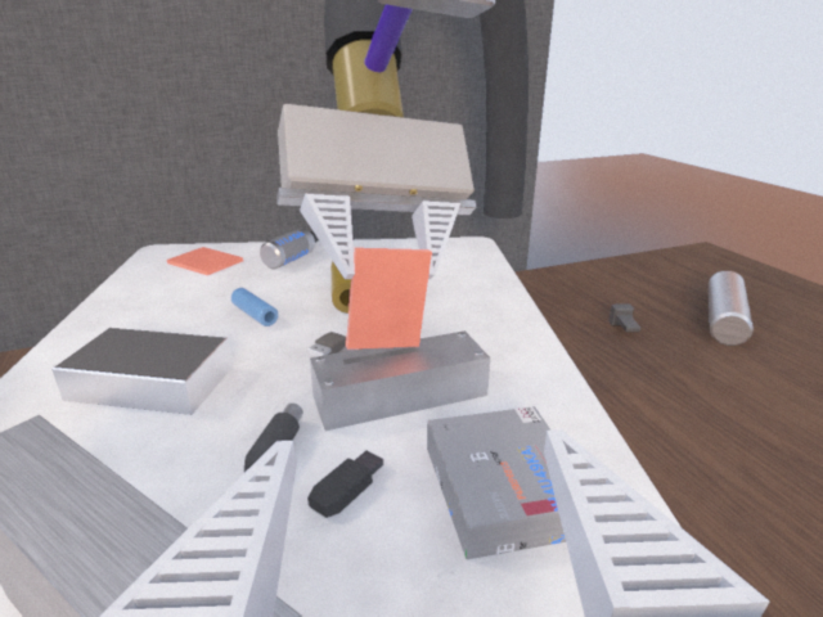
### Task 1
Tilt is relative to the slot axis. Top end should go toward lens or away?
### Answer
toward

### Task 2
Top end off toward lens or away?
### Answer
away

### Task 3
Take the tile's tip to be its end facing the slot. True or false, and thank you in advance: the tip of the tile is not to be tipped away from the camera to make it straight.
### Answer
False

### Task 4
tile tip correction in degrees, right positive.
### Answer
7

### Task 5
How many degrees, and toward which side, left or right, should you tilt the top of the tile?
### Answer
7 degrees, left

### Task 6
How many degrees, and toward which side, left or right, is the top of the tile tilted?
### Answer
7 degrees, right

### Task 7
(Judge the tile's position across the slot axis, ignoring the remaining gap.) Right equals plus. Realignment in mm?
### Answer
-2 mm

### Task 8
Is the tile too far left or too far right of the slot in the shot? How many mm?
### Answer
Right, 2 mm

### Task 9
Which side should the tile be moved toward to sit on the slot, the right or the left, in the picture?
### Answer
left
